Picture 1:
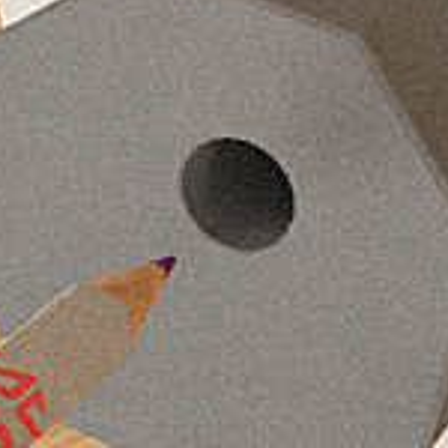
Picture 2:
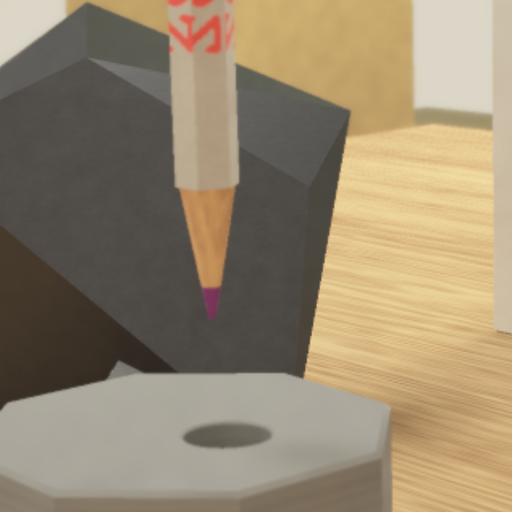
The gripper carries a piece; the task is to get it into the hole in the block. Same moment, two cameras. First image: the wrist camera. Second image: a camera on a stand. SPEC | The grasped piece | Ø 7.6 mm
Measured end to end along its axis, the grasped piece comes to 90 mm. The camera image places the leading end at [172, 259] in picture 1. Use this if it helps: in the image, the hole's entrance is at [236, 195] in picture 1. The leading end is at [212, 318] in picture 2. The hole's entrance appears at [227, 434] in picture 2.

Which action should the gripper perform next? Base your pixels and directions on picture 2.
Shift the piece 1.2 mm right. Then guide it straight in.
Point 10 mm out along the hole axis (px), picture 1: [193, 230]
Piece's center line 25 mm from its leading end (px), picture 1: [42, 367]
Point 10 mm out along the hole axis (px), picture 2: [224, 353]
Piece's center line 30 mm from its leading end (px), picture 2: [202, 63]
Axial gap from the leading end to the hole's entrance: 14.3 mm
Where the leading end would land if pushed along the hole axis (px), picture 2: [217, 434]
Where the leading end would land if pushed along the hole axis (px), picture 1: [234, 207]
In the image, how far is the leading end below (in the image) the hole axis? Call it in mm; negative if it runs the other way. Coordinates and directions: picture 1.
1.2
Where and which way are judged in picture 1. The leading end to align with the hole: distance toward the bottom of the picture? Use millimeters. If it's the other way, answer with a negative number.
-1.2
